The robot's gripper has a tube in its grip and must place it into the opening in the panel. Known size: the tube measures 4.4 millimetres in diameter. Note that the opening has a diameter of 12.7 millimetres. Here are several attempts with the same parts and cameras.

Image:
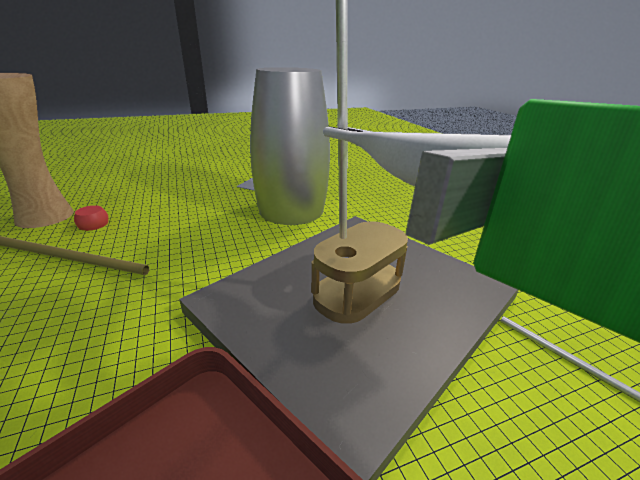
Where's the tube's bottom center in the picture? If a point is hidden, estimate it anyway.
[343, 236]
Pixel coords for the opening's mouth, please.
[345, 251]

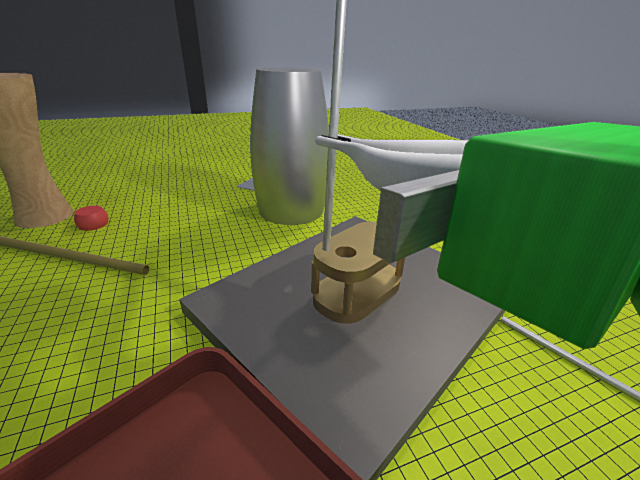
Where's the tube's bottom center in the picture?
[326, 249]
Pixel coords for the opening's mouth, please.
[345, 251]

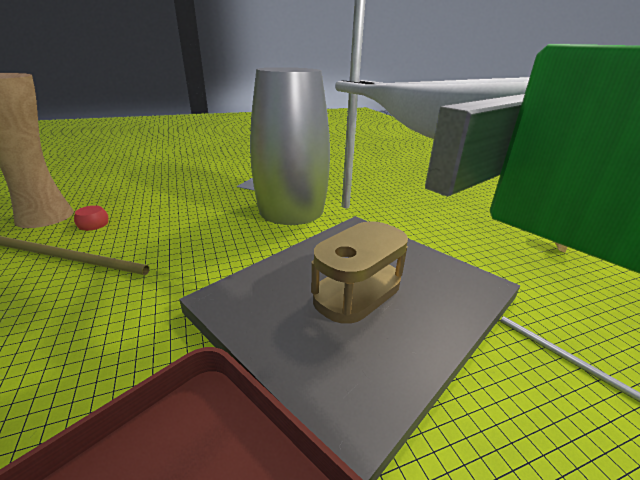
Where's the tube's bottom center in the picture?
[345, 206]
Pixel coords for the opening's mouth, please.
[345, 251]

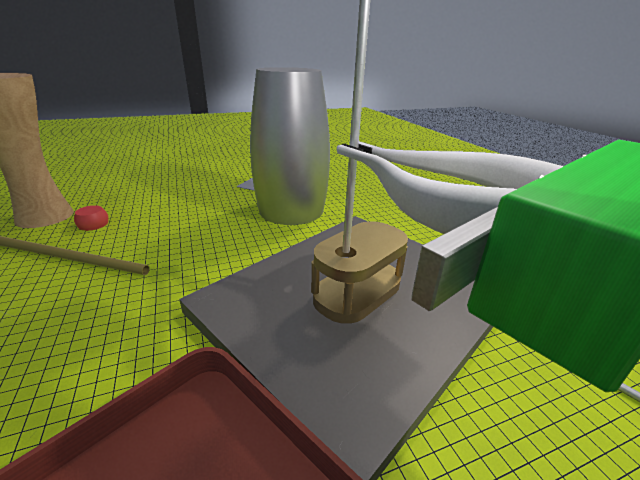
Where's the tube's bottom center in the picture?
[345, 251]
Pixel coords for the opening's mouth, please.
[345, 251]

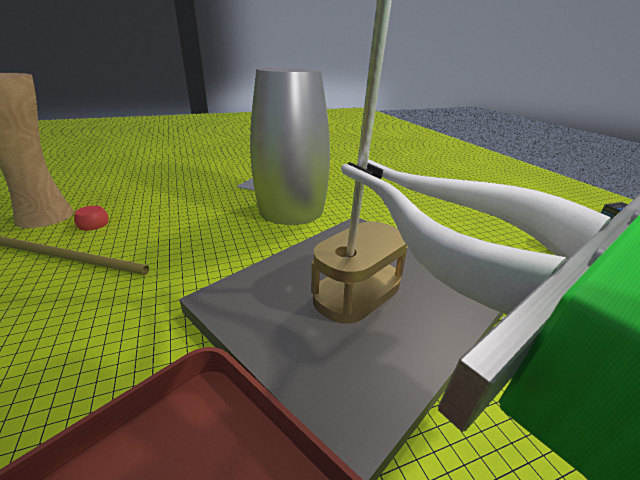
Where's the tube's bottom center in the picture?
[350, 253]
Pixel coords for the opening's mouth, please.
[345, 251]

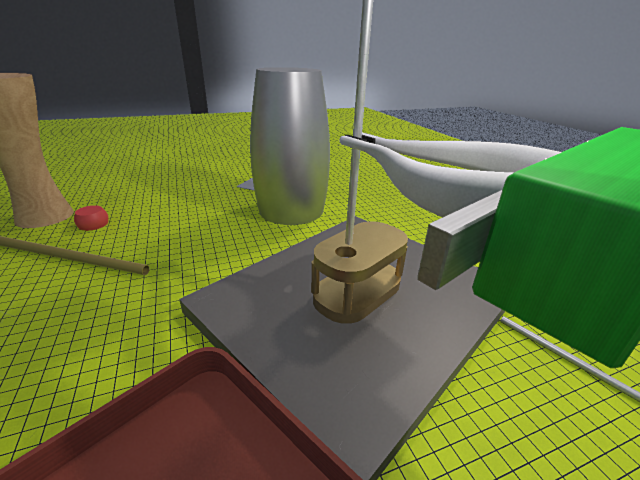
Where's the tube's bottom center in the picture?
[348, 242]
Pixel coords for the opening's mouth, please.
[345, 251]

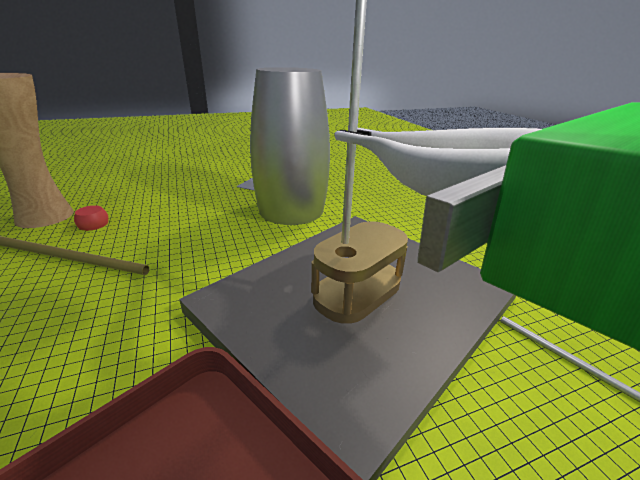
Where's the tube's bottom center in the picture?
[345, 242]
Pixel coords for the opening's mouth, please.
[345, 251]
